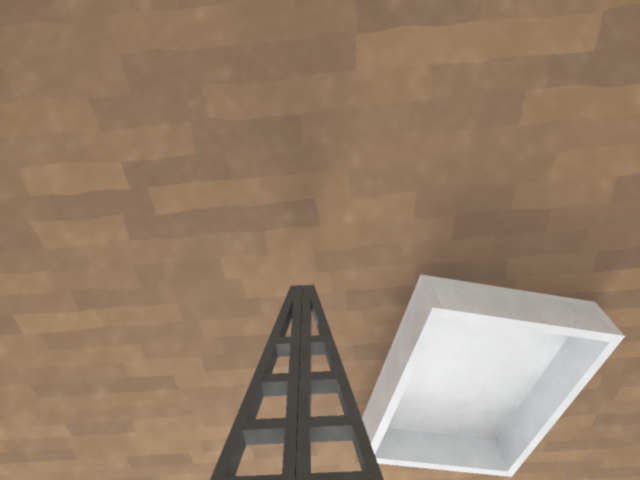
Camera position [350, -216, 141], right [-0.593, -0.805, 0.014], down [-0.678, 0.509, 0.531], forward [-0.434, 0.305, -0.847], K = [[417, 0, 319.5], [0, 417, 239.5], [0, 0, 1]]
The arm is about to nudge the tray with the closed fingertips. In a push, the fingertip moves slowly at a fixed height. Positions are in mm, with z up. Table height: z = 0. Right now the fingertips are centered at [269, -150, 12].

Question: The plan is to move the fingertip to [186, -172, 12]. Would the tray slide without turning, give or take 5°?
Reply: Yes.
